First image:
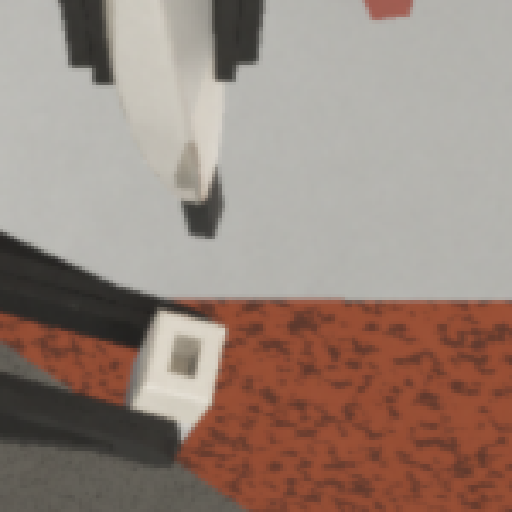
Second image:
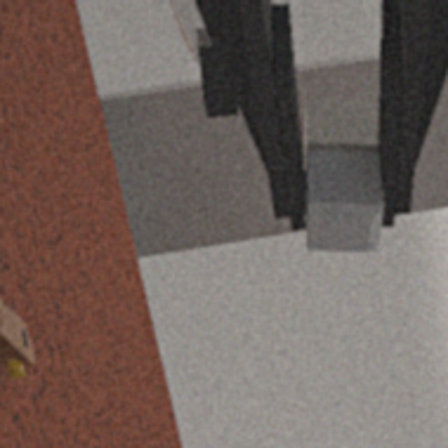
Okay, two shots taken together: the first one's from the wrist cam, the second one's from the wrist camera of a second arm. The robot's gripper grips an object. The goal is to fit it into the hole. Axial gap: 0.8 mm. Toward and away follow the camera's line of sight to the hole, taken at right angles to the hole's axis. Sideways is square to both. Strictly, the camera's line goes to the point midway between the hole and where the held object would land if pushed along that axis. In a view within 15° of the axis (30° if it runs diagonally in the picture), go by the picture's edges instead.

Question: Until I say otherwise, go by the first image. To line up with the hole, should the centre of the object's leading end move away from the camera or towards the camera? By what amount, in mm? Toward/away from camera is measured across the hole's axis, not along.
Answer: 16 mm towards
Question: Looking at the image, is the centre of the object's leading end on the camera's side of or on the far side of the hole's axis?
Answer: Far side
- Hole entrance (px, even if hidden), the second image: (337, 123)
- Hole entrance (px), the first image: (185, 355)
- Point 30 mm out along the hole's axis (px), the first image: (241, 263)
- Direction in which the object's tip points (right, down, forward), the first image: [0.15, 0.33, 0.93]
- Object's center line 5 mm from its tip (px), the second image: (218, 79)
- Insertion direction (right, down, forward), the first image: [-0.17, 0.17, 0.97]
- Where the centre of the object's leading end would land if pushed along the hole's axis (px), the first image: (205, 223)
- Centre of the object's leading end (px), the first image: (207, 221)
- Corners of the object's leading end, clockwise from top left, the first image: (199, 202), (225, 206), (214, 240), (189, 236)
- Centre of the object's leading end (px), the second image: (222, 110)
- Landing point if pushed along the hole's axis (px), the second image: (221, 113)
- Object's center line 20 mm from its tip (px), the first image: (184, 119)
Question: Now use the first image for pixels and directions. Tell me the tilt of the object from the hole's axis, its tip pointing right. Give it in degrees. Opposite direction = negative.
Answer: 21
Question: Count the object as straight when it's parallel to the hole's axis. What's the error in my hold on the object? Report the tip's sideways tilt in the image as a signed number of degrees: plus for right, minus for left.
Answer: 21°
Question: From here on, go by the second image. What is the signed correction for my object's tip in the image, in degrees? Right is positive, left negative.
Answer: -5°
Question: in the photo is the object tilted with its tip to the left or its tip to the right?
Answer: right
